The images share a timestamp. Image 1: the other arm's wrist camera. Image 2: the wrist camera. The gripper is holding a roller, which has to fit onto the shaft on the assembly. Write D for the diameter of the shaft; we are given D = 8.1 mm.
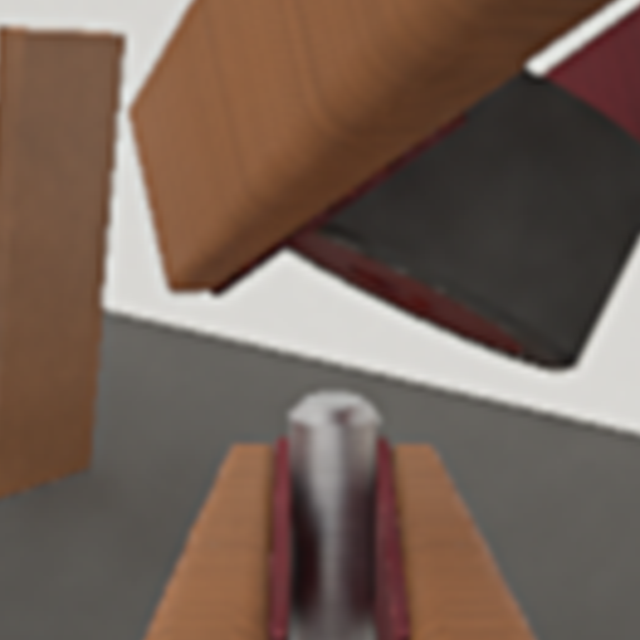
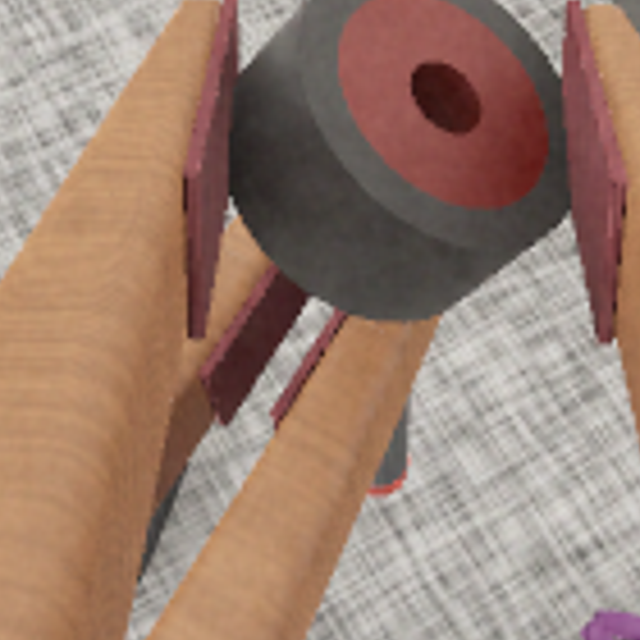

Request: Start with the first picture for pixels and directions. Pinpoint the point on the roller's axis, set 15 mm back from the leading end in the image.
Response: (472, 126)
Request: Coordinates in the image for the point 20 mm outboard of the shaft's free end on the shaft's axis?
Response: (335, 184)
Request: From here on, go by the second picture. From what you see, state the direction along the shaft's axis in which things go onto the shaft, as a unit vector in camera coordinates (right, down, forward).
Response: [-0.03, 0.63, 0.78]
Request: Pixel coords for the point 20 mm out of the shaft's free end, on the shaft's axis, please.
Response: (392, 28)
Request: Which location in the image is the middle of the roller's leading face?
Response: (356, 180)
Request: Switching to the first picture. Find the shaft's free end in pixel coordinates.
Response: (334, 400)
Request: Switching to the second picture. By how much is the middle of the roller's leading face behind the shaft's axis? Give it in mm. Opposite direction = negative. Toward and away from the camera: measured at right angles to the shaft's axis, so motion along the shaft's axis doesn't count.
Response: -15.1
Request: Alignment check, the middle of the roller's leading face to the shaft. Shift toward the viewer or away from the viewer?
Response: away
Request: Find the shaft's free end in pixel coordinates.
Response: (388, 137)
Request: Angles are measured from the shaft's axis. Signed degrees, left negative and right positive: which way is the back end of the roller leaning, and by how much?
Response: +30°
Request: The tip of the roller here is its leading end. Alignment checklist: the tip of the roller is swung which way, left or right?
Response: left
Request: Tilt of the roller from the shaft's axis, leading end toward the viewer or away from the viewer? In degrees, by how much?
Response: 0°
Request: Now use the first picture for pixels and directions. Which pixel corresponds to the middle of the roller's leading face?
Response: (392, 288)
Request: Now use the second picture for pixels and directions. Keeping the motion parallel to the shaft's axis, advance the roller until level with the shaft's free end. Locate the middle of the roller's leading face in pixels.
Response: (356, 247)
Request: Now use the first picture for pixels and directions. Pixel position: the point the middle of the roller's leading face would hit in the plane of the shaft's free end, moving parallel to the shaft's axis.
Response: (389, 443)
